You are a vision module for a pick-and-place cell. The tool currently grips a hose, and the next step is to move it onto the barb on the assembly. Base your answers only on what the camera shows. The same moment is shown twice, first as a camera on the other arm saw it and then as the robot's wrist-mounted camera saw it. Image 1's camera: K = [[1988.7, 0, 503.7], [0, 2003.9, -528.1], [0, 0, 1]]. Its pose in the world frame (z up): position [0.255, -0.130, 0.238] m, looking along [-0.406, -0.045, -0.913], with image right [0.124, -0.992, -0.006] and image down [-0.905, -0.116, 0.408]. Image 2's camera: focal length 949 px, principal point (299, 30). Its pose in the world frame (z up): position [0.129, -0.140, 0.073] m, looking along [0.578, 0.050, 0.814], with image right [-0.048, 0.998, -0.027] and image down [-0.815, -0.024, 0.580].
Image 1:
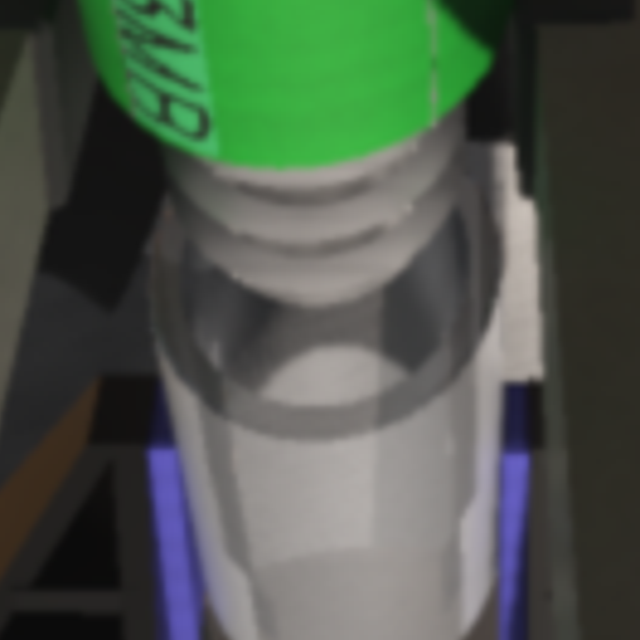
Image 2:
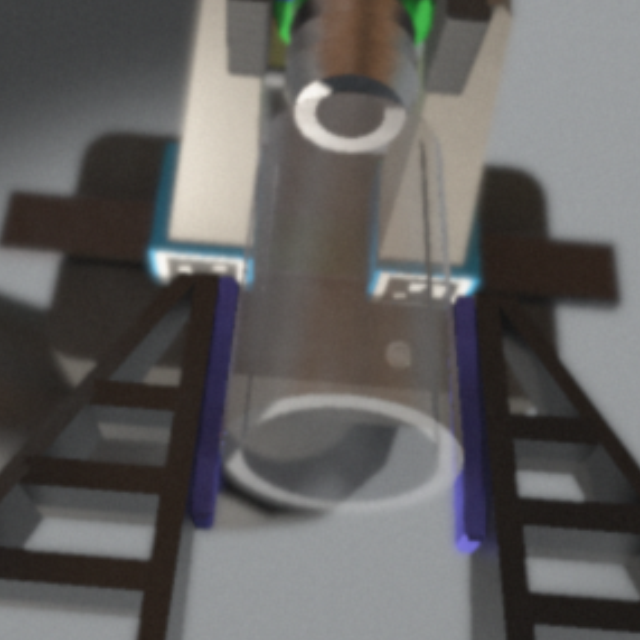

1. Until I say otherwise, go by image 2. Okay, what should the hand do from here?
It's lined up and straight, so push it straight on.
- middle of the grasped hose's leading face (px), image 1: (325, 262)
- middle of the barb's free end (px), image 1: (321, 196)
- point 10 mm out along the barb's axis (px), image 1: (331, 301)
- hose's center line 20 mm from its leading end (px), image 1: (343, 446)
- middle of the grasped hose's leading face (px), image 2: (349, 157)
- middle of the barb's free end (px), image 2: (349, 114)
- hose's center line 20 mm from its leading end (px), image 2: (343, 332)
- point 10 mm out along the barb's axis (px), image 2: (347, 187)
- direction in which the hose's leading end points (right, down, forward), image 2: [0.06, -0.64, 0.76]
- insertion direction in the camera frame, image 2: [0.06, -0.65, 0.76]
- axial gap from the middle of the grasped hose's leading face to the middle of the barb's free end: 6 mm
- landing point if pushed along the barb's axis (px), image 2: (350, 114)
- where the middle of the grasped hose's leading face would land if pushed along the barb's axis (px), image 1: (319, 197)
